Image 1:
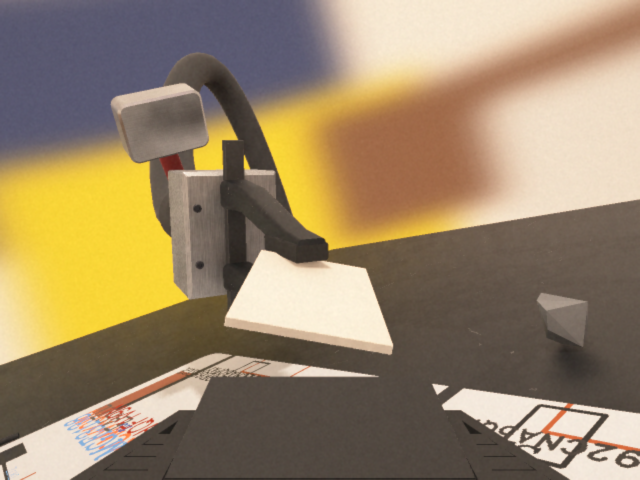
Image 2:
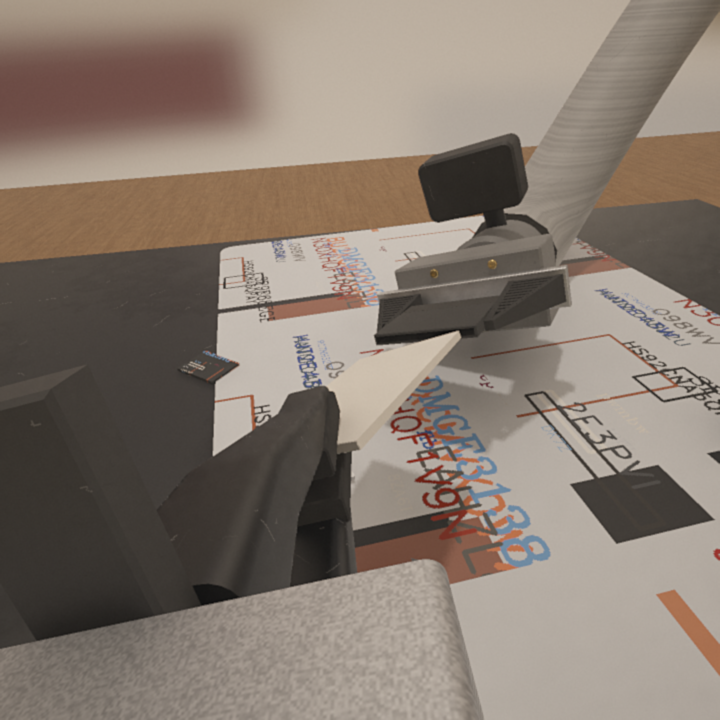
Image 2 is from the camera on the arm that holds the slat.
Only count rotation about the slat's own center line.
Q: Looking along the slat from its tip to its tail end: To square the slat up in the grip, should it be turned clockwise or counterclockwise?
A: Counterclockwise

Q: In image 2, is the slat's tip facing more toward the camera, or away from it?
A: Away

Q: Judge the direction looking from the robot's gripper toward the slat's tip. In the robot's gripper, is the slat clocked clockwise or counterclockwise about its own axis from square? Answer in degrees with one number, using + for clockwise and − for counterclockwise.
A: -10

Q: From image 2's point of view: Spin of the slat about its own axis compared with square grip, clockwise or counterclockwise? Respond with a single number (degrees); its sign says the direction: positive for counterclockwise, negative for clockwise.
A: 10

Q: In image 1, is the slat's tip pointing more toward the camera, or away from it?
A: Toward

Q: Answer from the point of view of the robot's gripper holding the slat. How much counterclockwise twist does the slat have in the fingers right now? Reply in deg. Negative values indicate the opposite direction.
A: 10
